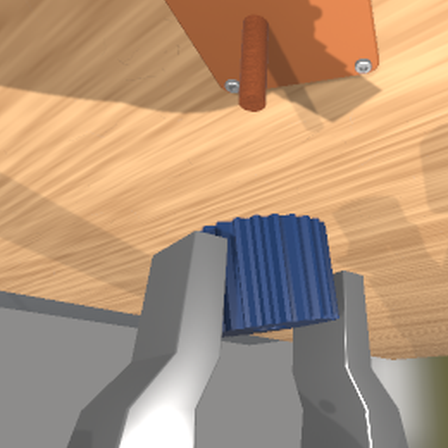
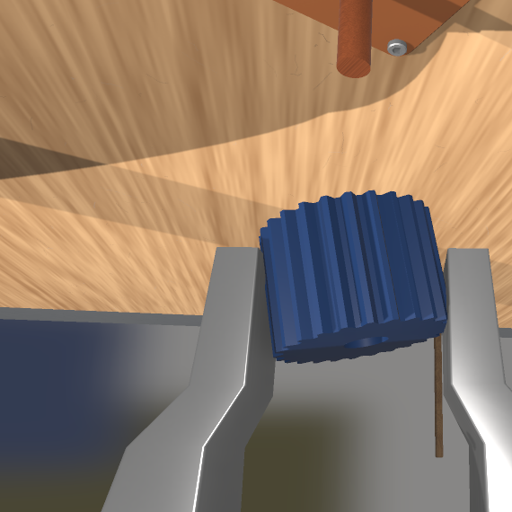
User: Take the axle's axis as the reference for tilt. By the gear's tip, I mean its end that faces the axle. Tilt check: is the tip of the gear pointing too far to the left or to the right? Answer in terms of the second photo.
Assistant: left
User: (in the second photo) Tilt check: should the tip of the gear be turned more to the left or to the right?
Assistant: right
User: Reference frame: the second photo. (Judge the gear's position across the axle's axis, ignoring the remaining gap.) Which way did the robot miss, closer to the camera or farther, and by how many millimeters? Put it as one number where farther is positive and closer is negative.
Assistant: -5 mm
